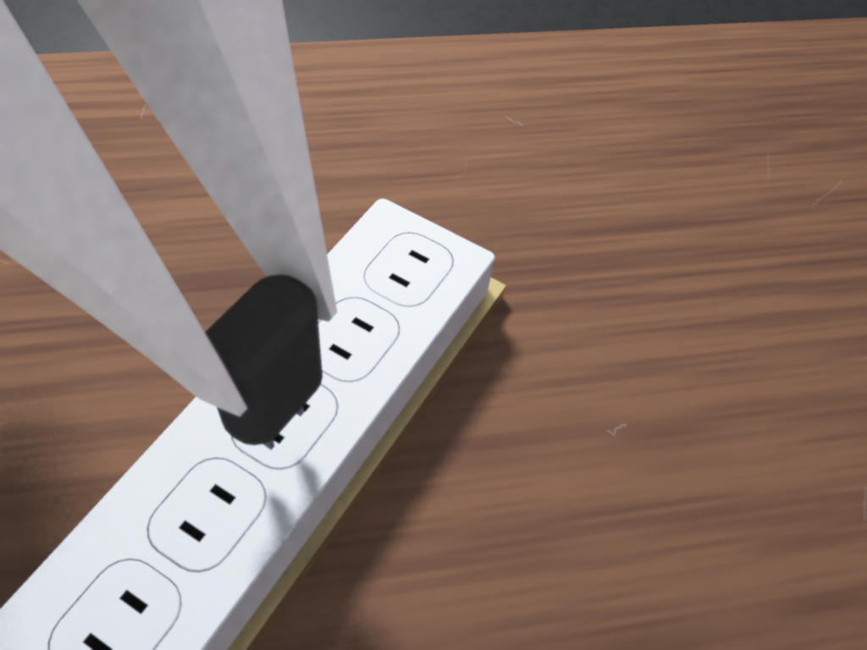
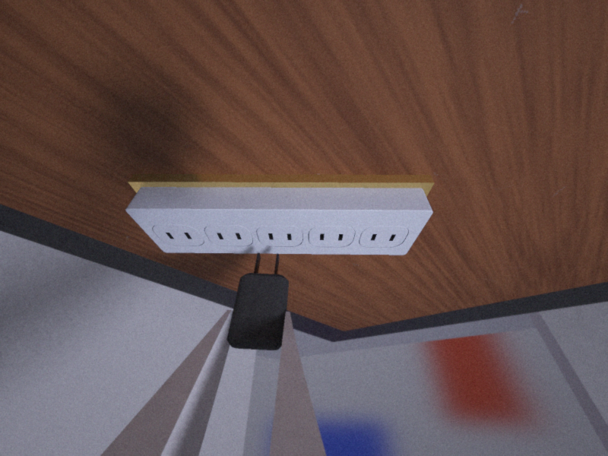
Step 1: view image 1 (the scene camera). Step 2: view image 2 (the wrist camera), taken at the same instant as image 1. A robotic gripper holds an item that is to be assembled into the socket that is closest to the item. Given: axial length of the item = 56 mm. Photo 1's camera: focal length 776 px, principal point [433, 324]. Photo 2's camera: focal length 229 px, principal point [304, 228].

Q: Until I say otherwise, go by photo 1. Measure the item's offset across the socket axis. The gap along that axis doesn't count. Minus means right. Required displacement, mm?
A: -2.1 mm
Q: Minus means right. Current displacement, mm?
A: 2.1 mm
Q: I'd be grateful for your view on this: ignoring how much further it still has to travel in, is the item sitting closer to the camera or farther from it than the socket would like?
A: closer
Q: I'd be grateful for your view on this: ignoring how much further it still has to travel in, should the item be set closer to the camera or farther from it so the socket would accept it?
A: farther
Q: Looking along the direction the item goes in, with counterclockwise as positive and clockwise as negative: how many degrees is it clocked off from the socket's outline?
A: -3°
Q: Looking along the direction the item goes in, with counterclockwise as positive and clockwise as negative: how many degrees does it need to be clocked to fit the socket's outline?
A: 3°
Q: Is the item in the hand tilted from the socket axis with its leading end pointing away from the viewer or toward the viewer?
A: away
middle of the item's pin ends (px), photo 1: [279, 426]
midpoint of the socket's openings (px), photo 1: [285, 418]
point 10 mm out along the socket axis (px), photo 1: [282, 402]
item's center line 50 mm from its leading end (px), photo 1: [260, 332]
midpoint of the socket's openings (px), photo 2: [280, 236]
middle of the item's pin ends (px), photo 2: [268, 255]
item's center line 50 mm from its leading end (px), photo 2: [256, 335]
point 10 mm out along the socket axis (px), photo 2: [278, 249]
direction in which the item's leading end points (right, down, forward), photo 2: [0.04, -0.80, 0.59]
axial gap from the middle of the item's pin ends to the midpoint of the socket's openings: 0.0119 m
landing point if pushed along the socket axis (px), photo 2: [270, 240]
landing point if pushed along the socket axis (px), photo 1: [283, 444]
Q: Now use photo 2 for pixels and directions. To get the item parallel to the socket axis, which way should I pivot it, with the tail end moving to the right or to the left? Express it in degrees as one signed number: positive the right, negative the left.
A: 1
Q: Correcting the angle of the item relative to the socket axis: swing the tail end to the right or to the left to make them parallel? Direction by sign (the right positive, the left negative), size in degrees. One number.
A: 1
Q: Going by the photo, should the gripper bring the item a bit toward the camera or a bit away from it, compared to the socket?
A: A bit toward the camera, 5.9 mm.
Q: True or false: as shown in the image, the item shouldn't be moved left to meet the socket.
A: True
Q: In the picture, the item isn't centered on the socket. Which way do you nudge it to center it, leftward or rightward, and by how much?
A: Rightward, 6.2 mm
